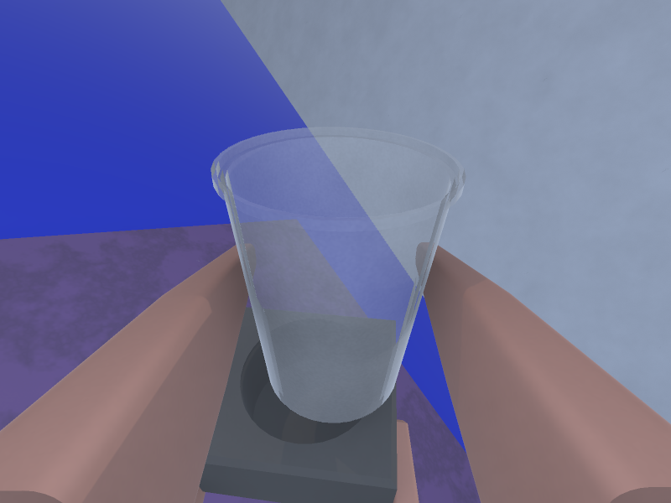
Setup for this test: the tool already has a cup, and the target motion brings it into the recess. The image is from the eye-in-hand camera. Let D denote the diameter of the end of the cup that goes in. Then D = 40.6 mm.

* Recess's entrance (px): (309,372)
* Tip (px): (333,362)
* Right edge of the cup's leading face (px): (395,359)
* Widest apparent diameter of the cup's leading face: 128 px
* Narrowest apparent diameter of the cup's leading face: 105 px
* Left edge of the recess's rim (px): (240,377)
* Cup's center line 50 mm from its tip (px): (336,226)
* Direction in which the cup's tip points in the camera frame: [-0.02, 0.83, 0.56]
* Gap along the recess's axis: 4.2 mm
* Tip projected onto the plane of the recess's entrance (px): (333,369)
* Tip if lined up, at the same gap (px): (308,365)
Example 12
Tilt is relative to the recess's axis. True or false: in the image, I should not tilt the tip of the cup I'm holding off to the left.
True
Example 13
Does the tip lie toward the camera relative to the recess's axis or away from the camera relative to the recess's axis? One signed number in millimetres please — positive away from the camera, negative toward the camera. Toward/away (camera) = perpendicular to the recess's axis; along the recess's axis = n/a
0.4
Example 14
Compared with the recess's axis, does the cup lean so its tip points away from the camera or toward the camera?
Toward
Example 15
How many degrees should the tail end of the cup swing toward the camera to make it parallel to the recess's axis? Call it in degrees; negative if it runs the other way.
5.9
